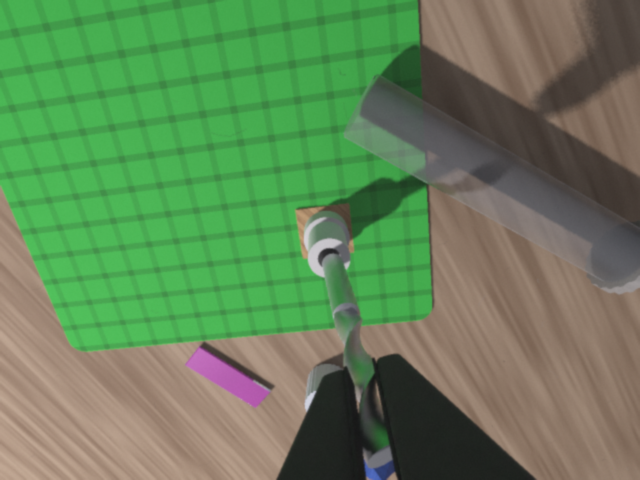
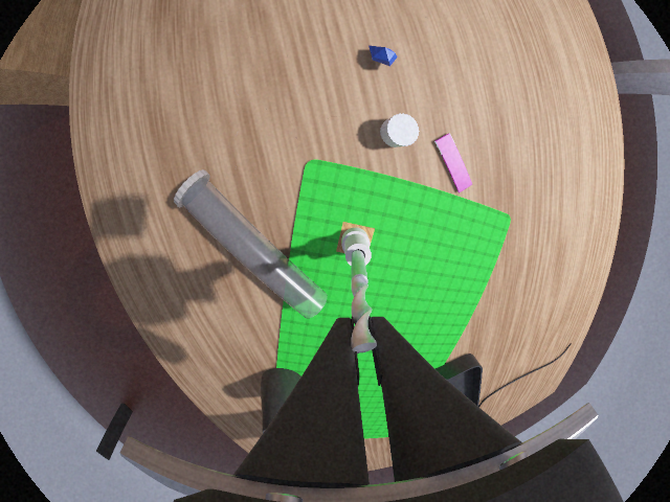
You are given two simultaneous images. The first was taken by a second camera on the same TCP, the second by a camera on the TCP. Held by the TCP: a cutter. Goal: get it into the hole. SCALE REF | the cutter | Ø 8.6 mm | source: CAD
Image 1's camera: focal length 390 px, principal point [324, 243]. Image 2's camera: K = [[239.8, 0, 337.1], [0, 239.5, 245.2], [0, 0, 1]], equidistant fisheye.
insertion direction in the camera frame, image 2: [0.01, -0.32, 0.95]
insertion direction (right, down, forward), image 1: [-0.04, -0.35, 0.94]
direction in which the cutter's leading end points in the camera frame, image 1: [-0.09, -0.36, 0.93]
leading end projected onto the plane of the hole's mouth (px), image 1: [332, 260]
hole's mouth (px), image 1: [329, 258]

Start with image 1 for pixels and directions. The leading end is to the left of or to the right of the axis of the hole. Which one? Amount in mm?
1.0 mm right
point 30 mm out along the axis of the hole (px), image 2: [362, 275]
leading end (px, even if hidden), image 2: [357, 255]
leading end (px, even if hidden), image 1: [332, 262]

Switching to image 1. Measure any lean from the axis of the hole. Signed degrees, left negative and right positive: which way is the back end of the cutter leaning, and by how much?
+3°

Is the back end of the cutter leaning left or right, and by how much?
Right, 3°
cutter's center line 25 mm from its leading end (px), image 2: [358, 270]
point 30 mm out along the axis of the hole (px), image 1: [333, 292]

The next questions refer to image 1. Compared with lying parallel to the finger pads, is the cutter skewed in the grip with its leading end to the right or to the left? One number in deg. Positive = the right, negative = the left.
-4
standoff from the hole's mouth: 2.7 mm
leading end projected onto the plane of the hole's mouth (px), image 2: [357, 254]
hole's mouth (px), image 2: [358, 255]

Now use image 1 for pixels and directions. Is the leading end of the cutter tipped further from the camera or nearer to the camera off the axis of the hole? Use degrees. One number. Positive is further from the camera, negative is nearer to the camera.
-1
